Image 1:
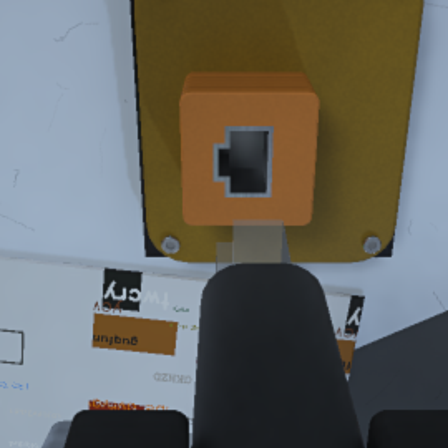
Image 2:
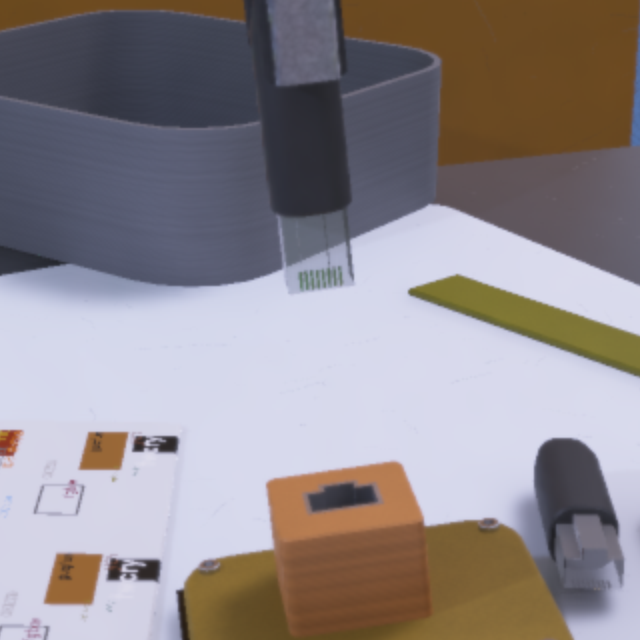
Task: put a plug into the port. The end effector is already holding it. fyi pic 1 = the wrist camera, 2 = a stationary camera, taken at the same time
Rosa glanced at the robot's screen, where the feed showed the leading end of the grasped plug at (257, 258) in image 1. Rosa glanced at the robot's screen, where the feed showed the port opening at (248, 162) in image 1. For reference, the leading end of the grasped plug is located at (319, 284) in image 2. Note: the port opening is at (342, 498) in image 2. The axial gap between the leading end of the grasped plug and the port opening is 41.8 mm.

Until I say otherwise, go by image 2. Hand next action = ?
It's lined up and straight, so slide it straight in.
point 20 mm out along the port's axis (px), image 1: (252, 200)
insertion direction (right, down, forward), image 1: [0.00, -0.47, 0.88]
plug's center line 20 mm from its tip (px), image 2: (307, 176)
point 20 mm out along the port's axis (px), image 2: (331, 398)
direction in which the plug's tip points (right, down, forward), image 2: [0.11, 0.95, 0.29]
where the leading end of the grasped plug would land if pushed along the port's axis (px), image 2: (342, 498)
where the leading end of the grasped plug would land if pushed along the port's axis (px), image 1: (248, 162)
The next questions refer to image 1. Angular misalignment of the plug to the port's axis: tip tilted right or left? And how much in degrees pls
0 deg
